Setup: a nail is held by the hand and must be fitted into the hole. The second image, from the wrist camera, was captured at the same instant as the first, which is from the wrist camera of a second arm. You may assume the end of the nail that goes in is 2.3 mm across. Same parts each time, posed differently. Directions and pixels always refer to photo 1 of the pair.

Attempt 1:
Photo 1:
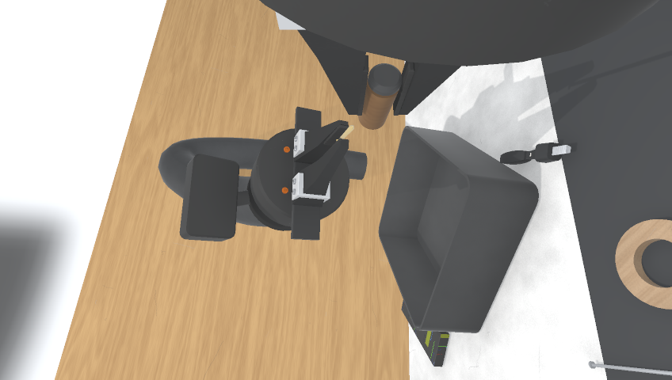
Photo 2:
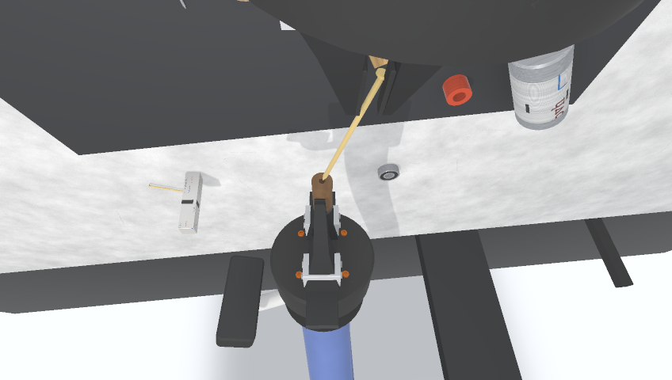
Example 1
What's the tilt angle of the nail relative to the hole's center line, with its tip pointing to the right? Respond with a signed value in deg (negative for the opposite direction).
+6
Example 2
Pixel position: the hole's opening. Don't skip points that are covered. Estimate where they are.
(372, 117)
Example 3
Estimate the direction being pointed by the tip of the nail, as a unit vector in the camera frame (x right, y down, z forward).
[0.07, 0.06, -1.00]

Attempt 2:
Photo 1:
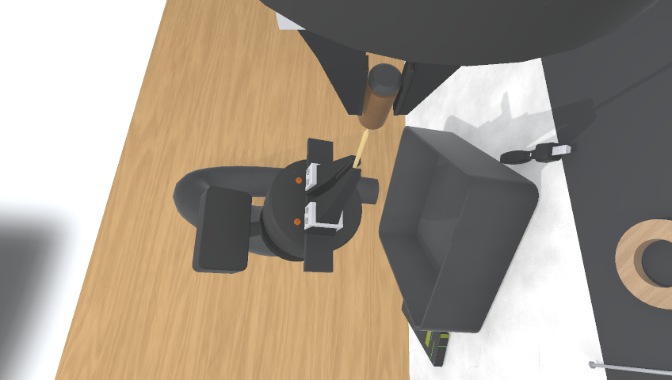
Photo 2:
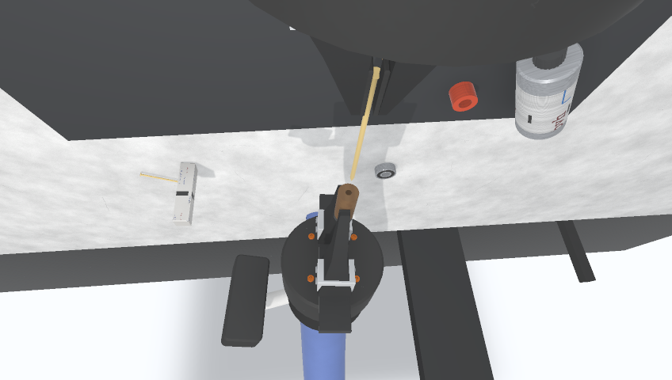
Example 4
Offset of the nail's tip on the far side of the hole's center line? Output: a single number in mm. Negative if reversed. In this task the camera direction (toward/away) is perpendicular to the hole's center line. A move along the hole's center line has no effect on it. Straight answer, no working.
0
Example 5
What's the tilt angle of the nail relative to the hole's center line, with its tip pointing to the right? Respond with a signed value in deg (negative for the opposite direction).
0
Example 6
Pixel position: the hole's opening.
(372, 117)
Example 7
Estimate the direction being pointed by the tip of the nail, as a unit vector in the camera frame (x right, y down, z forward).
[0.06, -0.27, -0.96]

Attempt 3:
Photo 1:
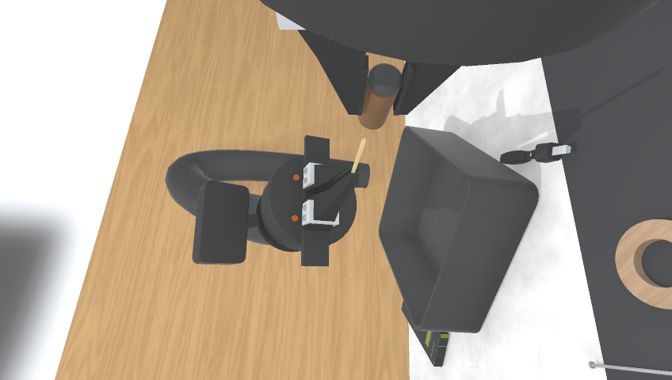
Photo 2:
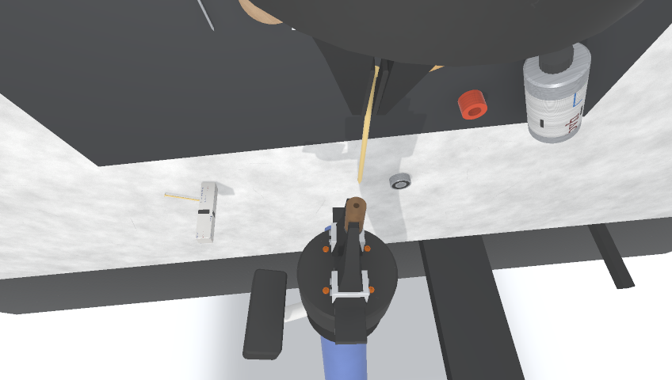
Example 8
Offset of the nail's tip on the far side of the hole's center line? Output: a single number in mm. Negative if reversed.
0
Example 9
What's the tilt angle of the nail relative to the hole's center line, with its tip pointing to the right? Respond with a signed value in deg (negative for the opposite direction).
0
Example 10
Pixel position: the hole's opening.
(372, 117)
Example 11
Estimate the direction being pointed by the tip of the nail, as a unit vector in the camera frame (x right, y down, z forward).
[0.06, -0.27, -0.96]
